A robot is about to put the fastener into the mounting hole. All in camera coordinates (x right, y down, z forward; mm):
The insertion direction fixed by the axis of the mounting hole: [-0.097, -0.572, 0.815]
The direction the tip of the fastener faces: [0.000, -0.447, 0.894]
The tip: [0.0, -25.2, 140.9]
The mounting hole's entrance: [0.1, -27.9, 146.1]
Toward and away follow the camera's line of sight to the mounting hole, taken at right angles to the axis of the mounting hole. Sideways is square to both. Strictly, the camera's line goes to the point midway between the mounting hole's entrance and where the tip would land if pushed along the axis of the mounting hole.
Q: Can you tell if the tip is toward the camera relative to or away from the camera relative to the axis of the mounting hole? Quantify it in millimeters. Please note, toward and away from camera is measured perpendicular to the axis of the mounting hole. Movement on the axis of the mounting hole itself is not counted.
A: 0.9 mm toward

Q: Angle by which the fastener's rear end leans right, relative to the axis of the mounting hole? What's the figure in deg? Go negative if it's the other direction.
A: -4

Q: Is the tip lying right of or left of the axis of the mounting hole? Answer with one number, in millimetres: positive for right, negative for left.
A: -0.5

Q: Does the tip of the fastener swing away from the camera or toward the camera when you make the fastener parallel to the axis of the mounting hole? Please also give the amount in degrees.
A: 9 degrees toward
